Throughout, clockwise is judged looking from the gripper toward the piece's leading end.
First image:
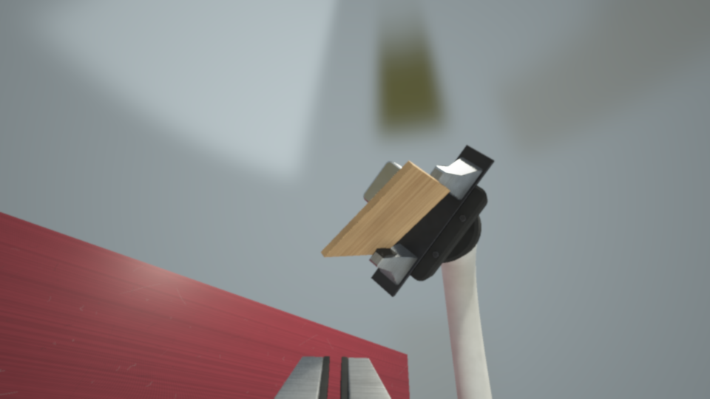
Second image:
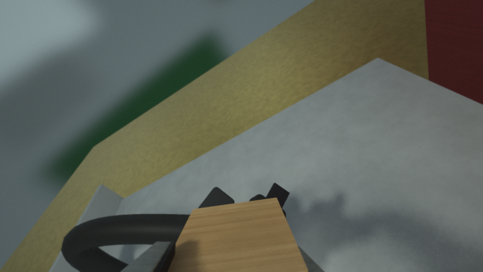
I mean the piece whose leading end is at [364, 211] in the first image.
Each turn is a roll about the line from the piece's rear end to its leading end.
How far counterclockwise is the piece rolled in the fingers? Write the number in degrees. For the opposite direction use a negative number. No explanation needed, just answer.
11
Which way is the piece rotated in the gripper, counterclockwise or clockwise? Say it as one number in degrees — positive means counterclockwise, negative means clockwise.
11
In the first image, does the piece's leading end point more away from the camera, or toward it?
Toward
